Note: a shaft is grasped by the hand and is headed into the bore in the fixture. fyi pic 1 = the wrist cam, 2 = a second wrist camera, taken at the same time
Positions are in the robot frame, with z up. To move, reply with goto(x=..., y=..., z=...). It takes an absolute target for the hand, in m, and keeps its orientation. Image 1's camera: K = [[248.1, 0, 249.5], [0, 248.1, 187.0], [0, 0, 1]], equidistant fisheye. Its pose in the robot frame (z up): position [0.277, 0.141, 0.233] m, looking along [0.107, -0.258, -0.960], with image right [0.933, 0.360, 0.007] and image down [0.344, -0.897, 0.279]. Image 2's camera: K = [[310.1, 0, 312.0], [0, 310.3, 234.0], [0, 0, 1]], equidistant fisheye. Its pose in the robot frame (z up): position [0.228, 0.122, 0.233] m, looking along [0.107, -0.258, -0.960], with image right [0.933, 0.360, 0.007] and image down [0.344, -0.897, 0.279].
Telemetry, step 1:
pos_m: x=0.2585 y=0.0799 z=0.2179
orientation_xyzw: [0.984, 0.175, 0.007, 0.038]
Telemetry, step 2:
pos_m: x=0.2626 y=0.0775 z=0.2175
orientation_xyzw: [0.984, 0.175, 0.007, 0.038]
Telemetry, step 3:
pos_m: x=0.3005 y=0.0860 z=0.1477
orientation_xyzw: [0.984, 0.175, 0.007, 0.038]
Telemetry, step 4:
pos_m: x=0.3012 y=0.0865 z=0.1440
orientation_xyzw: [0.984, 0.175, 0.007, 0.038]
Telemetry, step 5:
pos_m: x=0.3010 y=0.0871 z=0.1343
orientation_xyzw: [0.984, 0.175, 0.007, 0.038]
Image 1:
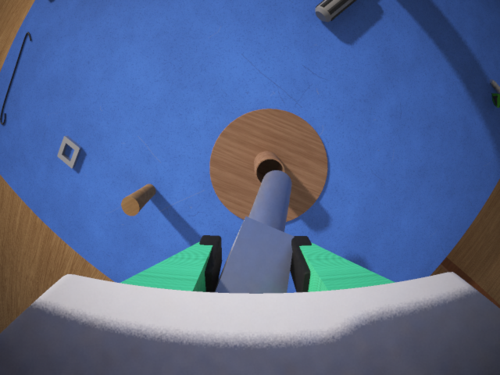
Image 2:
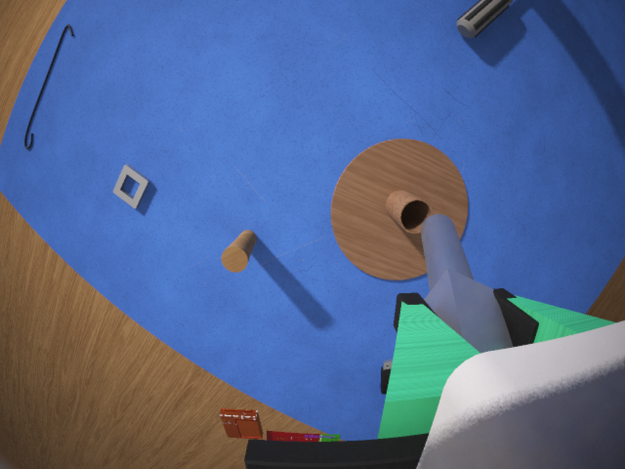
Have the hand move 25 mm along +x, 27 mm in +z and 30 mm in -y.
goto(x=0.3260, y=0.0571, z=0.1613)
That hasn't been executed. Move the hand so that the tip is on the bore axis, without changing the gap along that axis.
goto(x=0.2988, y=0.0863, z=0.1343)
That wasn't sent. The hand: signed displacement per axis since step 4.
x=-0.0002 y=0.0006 z=-0.0097
